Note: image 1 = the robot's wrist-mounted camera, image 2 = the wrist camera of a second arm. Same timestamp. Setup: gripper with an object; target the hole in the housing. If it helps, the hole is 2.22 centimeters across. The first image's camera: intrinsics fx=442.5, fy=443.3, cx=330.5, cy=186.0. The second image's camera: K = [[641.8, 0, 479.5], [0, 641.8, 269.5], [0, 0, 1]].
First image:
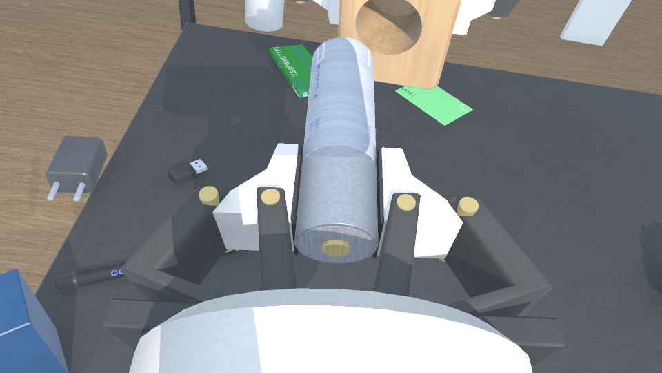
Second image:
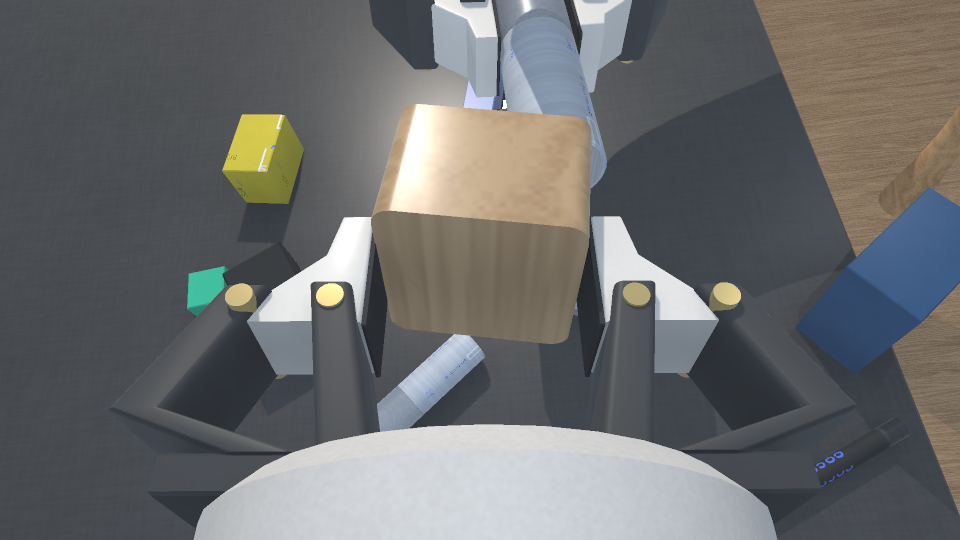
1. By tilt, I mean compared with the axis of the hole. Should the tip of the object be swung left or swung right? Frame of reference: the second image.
It should be swung left.
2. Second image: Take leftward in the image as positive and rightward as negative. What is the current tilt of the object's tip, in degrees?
-11°
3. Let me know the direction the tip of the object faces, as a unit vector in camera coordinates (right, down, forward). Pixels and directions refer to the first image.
[0.04, -0.81, 0.58]
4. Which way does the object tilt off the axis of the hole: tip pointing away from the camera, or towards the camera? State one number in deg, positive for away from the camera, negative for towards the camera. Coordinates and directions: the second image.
0
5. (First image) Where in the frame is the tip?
[342, 62]
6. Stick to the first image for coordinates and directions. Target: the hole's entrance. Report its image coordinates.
[388, 26]
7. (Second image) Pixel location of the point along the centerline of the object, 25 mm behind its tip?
[547, 101]
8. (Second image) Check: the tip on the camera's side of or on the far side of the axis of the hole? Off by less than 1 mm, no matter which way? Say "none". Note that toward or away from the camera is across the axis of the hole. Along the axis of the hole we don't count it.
Far side
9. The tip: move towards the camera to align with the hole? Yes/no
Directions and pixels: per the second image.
Yes
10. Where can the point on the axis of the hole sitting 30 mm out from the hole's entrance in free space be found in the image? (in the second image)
[515, 74]
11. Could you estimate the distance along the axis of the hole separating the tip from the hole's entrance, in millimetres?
9.3
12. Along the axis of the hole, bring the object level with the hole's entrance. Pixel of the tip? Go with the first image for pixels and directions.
[348, 46]
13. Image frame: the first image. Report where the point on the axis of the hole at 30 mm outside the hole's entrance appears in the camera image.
[372, 86]
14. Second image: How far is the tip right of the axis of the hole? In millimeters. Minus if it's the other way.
13.0
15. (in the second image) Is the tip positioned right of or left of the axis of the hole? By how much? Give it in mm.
13.0 mm right
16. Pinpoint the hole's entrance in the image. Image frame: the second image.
[504, 162]
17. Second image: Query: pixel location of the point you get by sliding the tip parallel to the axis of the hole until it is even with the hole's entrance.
[560, 200]
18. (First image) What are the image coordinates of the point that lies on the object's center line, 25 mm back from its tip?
[340, 115]
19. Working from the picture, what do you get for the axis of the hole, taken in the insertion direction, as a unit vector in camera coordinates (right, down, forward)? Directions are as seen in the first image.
[0.23, -0.79, 0.57]
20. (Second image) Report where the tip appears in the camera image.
[562, 170]
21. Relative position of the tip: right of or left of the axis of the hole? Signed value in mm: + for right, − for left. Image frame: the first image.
-11.1
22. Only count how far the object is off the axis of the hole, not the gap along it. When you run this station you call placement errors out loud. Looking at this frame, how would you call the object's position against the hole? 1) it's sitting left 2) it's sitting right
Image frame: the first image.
1
